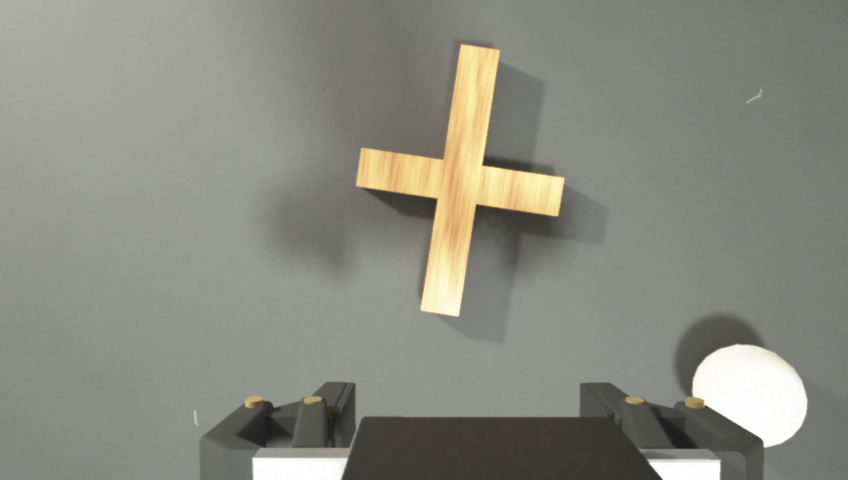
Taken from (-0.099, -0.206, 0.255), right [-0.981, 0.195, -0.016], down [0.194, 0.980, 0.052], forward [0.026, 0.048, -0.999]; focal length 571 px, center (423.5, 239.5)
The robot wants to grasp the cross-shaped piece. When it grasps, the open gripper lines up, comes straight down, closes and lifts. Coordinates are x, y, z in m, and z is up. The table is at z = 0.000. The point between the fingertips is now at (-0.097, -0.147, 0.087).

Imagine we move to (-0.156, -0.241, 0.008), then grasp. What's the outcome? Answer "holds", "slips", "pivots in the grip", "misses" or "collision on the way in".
collision on the way in

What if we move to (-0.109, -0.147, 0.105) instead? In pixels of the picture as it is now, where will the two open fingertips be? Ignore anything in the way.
(390, 420) and (640, 421)

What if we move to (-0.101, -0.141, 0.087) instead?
(370, 420) and (594, 421)

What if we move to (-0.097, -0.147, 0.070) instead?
(362, 389) and (566, 389)
